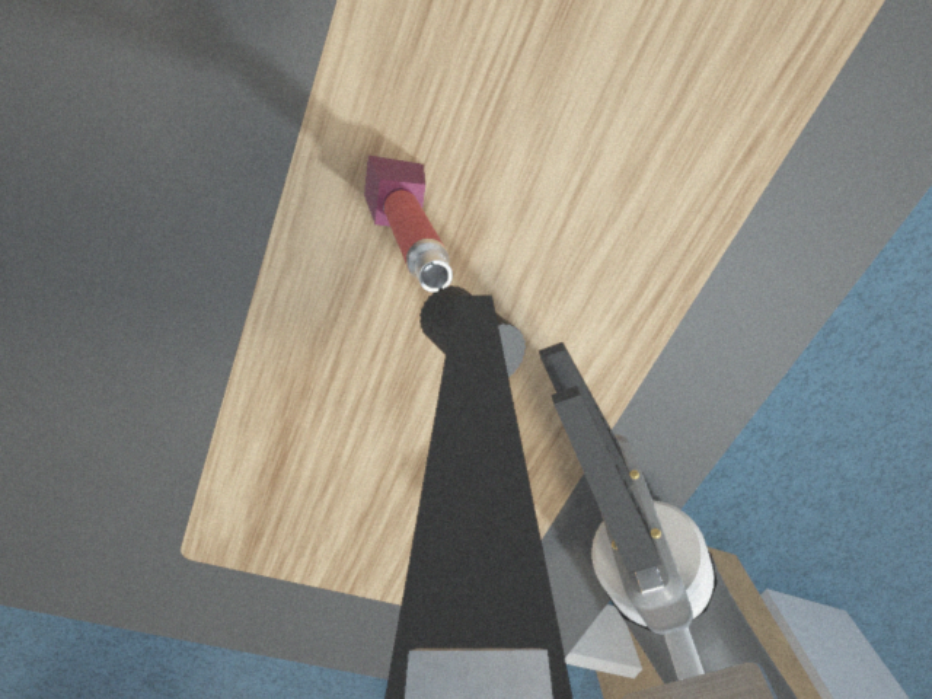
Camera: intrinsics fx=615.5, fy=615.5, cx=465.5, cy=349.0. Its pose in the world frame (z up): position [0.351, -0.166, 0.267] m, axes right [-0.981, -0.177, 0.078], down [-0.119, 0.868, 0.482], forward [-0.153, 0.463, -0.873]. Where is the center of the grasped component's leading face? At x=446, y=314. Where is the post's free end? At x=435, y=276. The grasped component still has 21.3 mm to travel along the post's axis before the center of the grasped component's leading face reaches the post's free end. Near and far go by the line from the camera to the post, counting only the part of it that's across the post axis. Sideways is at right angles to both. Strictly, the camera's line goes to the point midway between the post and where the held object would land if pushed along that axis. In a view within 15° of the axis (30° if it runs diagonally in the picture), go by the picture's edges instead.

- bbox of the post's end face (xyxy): [419, 260, 452, 292]
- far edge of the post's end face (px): x=442, y=290
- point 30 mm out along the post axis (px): x=455, y=316
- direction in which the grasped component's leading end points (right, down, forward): [-0.48, -0.43, 0.76]
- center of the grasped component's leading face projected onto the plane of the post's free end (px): x=433, y=286

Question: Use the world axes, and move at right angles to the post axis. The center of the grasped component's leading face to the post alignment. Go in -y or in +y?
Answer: -y

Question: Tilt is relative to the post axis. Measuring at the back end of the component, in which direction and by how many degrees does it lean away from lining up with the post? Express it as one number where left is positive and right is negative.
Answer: -14°

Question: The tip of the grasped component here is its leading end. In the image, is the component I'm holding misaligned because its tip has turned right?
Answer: No

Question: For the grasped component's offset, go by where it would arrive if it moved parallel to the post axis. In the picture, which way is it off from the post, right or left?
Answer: left

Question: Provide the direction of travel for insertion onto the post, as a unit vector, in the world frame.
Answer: [0.16, 0.00, -0.99]

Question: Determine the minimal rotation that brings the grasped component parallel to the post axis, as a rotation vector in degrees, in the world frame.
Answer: [-3, 15, -1]

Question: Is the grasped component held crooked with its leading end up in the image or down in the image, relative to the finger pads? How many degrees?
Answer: Unclear from this view: probably between 16° up and 32° down. A closer look or another angle would help.

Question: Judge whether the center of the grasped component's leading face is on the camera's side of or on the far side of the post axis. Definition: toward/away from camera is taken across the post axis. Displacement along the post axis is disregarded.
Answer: far side

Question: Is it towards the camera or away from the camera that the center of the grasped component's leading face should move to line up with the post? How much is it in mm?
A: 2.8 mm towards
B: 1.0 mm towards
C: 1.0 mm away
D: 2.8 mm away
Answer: A
